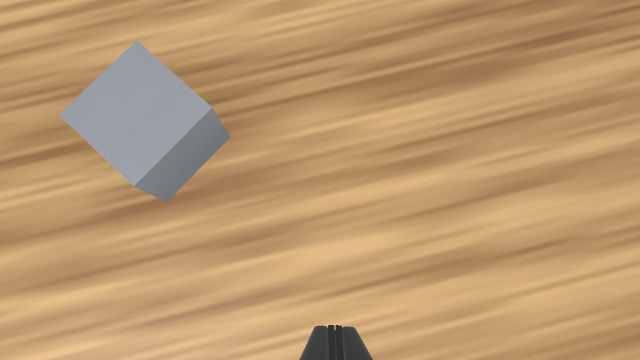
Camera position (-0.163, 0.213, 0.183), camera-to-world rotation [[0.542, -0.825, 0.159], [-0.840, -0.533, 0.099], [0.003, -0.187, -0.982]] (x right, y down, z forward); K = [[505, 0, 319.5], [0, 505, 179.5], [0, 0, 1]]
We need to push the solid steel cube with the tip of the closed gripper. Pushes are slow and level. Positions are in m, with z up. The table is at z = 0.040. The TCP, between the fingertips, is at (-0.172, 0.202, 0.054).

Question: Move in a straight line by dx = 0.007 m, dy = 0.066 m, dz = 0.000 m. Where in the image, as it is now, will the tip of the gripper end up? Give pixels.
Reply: (137, 168)

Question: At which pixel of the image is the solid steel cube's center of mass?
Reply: (152, 126)

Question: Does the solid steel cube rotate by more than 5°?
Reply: Yes.
